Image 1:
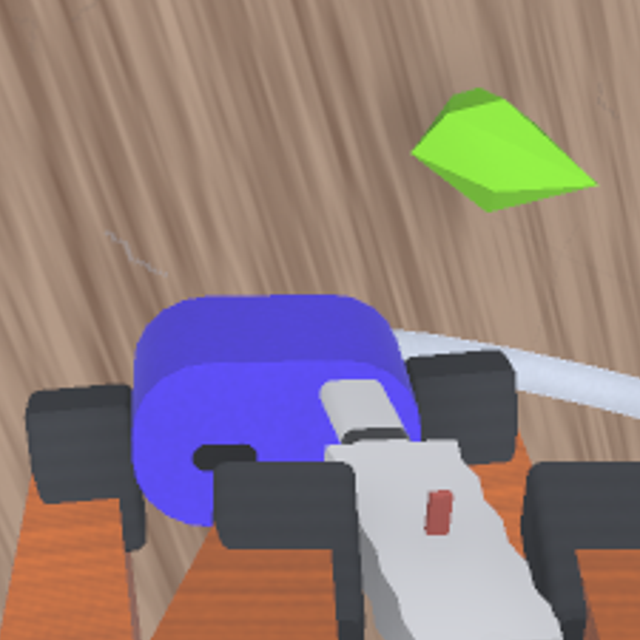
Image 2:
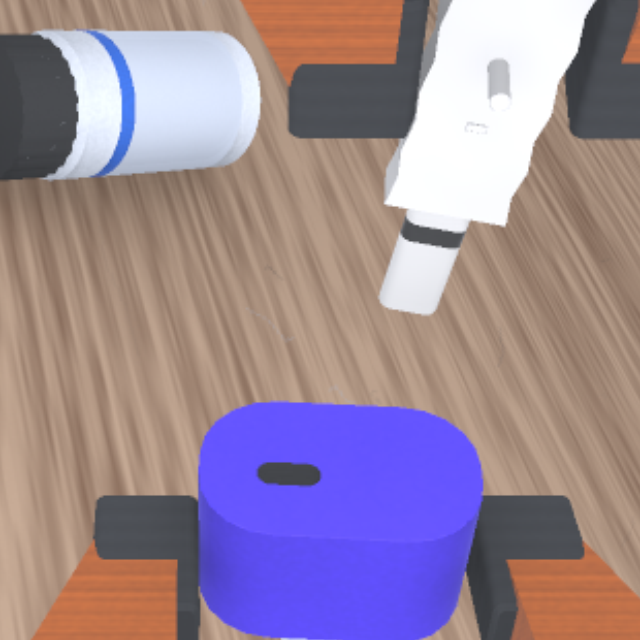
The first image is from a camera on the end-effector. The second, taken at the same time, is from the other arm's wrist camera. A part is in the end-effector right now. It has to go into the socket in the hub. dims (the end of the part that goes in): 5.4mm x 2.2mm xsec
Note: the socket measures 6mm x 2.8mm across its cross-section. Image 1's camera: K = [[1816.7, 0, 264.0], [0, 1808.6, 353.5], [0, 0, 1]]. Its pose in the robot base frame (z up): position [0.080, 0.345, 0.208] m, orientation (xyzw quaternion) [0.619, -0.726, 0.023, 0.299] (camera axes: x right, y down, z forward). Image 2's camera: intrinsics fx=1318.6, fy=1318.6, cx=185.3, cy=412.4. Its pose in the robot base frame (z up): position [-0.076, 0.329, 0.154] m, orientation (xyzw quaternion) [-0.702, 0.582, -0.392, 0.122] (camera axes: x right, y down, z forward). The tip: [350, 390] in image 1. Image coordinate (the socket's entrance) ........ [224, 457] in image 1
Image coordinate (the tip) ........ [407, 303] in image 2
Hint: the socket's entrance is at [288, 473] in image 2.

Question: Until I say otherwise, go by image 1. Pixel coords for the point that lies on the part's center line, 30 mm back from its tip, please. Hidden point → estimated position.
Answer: [451, 594]
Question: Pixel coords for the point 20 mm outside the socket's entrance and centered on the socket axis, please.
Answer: [233, 570]
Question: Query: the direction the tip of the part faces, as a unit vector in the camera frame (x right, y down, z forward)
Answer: [-0.19, -0.45, 0.87]
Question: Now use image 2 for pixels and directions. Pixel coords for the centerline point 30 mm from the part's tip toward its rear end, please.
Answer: [507, 23]
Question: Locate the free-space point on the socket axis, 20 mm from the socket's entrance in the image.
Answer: [300, 312]
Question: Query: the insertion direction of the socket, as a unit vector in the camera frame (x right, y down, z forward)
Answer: [0.01, 0.69, 0.72]
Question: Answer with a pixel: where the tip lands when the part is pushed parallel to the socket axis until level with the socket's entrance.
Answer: [394, 389]
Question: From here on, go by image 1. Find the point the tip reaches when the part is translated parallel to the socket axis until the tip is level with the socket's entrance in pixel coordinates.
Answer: [338, 337]
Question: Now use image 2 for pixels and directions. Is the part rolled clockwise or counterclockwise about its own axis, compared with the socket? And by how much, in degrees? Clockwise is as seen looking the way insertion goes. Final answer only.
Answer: Clockwise, 3°
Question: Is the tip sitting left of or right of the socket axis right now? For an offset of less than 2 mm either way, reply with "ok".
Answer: Right
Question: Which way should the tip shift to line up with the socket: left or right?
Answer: Left
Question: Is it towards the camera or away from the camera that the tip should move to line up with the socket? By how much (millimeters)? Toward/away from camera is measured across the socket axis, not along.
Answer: Towards, 12.6 mm
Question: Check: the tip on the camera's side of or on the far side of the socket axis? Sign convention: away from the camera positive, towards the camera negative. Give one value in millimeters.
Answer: 12.6
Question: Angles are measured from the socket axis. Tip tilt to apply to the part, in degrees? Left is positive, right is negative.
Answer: -8°
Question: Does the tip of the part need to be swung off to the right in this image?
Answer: Yes.
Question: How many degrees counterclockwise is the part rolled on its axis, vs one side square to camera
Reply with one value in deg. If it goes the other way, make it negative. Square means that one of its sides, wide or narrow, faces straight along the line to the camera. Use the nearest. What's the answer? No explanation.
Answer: 12
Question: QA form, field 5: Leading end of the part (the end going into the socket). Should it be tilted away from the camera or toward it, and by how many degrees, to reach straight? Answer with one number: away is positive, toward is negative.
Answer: -3°
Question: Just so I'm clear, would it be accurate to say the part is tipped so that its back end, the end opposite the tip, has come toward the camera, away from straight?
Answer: Yes
